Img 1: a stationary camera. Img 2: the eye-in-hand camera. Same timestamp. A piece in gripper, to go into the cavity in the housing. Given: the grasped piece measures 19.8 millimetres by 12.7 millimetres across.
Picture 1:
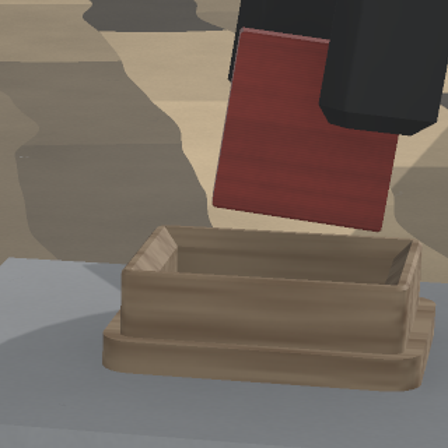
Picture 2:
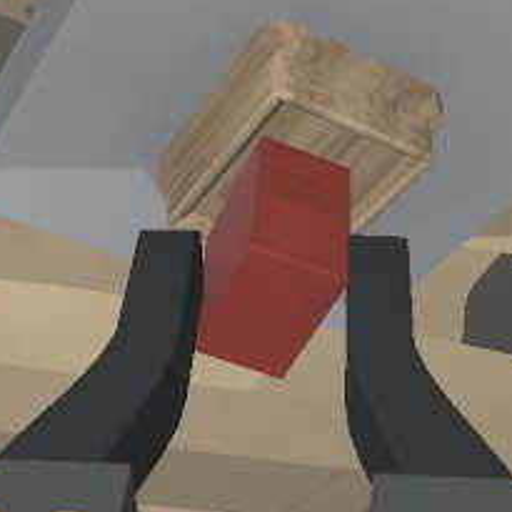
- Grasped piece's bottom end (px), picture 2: [276, 202]
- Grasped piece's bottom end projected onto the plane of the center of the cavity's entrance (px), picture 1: [293, 247]
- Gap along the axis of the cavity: 4.1 mm
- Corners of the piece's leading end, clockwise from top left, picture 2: [262, 133], [351, 167], [290, 265], [206, 235]

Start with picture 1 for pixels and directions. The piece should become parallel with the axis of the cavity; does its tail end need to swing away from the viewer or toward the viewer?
Toward
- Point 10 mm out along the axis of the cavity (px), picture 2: [295, 253]
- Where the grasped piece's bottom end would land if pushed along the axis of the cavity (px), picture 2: [277, 179]
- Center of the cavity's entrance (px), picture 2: [295, 195]
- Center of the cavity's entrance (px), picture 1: [275, 254]

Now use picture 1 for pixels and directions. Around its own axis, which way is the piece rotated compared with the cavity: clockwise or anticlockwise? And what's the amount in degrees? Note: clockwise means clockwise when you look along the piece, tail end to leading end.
Anticlockwise, 8 deg

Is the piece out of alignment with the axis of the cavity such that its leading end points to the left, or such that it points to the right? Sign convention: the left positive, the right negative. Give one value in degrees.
7

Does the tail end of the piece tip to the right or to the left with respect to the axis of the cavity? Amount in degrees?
Right, 7 deg

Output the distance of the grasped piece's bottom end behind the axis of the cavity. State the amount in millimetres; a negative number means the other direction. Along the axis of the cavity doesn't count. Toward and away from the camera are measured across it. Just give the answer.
3.8

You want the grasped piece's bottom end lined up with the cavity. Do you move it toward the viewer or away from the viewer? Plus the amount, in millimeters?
Toward, 3.8 mm

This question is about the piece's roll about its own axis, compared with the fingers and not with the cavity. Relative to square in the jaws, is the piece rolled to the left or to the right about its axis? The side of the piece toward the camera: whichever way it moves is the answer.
Left
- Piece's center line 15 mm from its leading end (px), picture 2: [269, 283]

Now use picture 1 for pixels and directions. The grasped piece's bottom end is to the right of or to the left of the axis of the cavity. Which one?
Right

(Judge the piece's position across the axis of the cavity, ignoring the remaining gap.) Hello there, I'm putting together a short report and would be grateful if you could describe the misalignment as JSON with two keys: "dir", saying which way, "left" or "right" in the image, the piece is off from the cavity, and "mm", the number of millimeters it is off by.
{"dir": "right", "mm": 2.1}
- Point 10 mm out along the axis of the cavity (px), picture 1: [278, 171]
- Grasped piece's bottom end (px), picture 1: [294, 213]
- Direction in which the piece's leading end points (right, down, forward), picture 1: [-0.14, 0.97, 0.21]
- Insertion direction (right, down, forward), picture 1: [0.01, 0.96, 0.29]
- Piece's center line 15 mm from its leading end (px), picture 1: [316, 89]

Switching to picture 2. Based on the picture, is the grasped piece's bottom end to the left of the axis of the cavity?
Yes

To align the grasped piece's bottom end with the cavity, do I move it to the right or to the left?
Right
